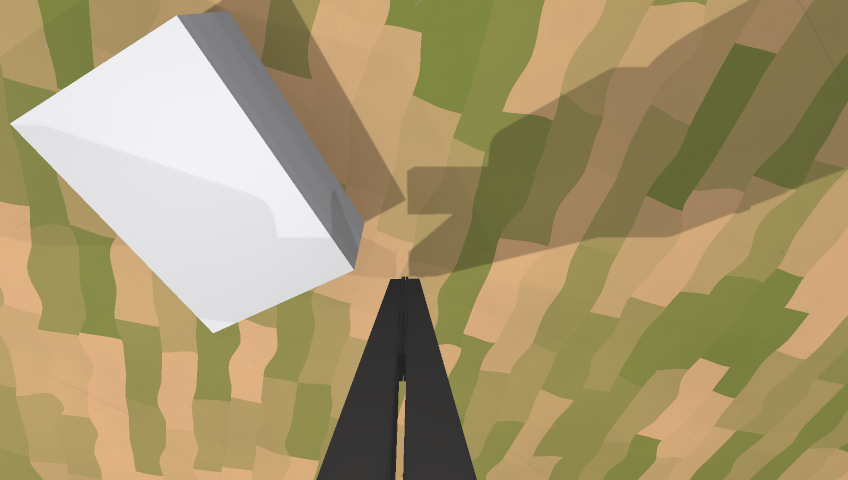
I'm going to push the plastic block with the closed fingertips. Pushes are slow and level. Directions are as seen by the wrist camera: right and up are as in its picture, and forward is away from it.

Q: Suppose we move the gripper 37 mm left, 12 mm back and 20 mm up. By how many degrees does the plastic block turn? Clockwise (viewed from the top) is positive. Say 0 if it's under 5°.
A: 0

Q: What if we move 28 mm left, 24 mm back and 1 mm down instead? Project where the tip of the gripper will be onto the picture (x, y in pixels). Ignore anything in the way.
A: (313, 299)
